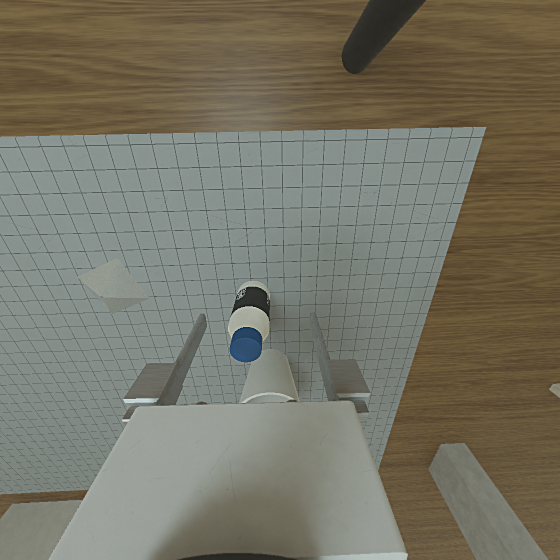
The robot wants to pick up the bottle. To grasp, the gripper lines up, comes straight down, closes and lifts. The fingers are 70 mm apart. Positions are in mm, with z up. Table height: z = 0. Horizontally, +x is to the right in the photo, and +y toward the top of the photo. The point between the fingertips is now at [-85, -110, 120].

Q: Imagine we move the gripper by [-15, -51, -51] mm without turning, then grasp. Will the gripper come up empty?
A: No.

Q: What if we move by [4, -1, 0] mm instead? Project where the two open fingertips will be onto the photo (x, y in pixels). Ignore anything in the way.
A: [213, 321] and [315, 319]

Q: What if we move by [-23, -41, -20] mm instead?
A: [192, 346] and [275, 345]
